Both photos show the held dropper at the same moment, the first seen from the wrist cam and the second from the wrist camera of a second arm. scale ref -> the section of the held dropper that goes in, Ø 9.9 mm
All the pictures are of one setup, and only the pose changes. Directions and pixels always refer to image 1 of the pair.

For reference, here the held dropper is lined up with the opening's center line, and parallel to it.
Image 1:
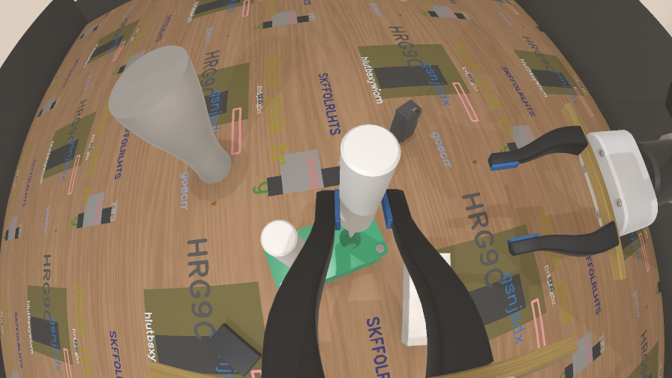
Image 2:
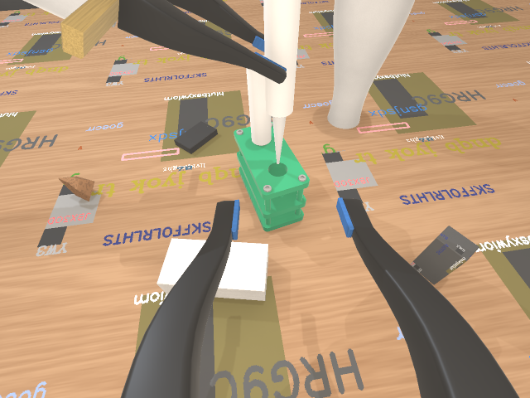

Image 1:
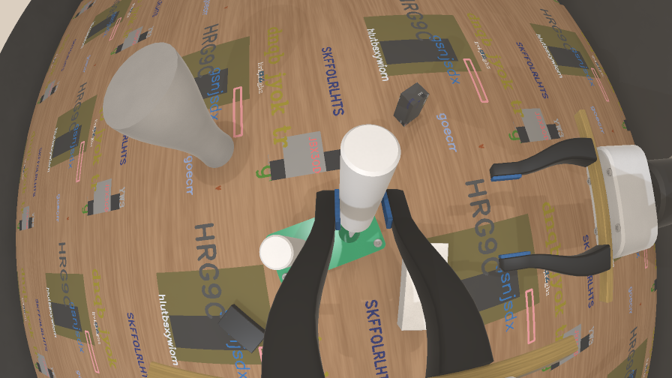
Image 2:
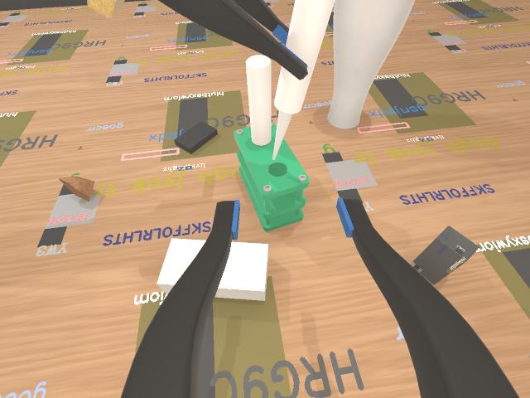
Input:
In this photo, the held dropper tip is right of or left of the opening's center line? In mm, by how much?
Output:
right, 0.9 mm
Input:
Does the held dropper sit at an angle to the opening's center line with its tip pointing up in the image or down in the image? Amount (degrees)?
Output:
down, 10 degrees
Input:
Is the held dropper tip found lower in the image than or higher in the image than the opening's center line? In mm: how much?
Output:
lower, 3.4 mm
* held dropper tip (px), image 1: [350, 236]

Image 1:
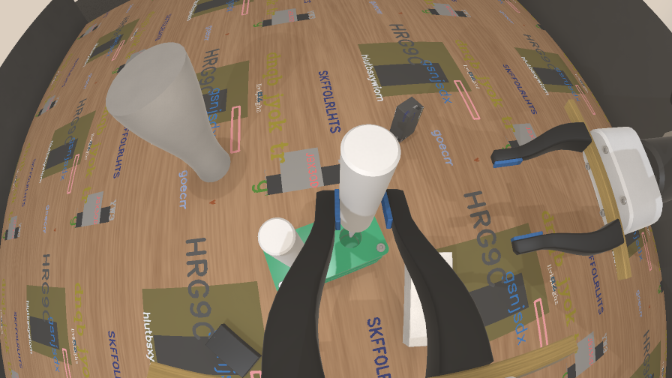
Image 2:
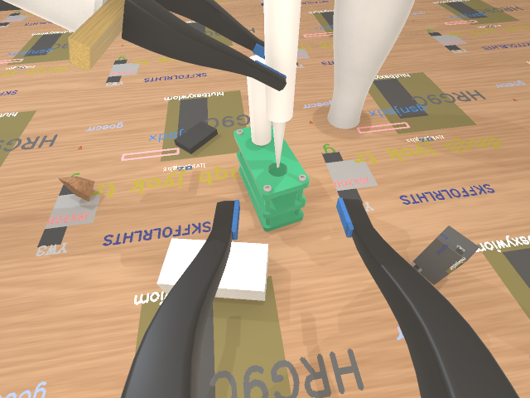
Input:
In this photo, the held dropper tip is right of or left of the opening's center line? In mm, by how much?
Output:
right, 0.1 mm
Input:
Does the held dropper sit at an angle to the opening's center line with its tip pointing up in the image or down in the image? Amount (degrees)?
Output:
0 degrees
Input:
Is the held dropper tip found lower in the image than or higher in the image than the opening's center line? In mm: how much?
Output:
0.0 mm
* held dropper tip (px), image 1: [350, 236]

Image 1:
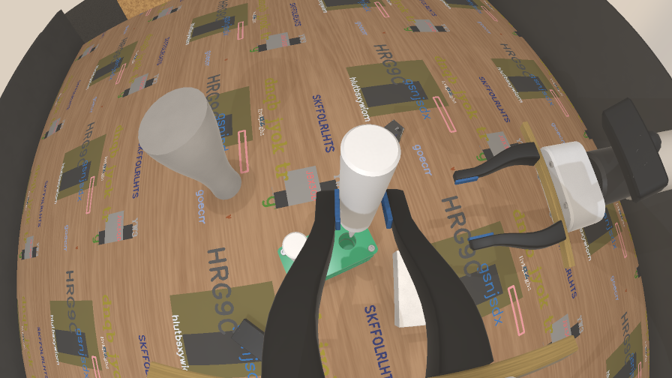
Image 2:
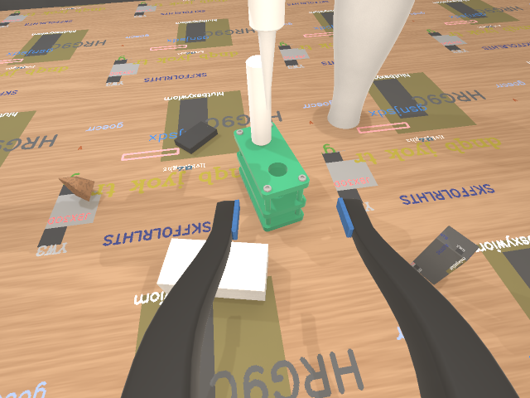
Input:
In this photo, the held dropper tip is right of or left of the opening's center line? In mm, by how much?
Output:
right, 0.2 mm
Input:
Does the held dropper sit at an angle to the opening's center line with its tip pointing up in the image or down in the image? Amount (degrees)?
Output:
0 degrees
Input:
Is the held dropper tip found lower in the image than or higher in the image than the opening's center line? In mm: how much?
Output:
lower, 7.5 mm
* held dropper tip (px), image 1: [350, 236]

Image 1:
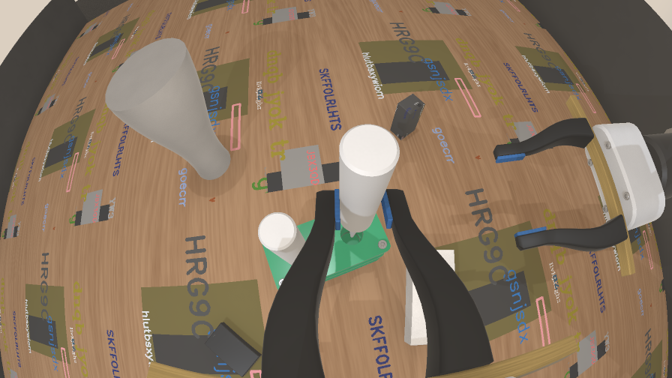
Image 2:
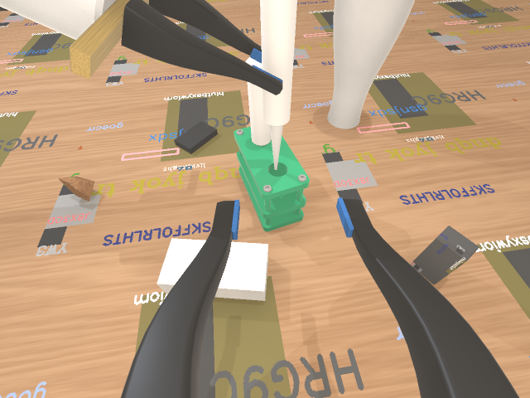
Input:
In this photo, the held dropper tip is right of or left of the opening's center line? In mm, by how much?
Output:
right, 0.1 mm
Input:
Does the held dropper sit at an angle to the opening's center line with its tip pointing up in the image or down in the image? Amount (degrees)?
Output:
0 degrees
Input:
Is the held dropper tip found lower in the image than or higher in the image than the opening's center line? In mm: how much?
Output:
lower, 1.7 mm
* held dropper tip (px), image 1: [351, 236]
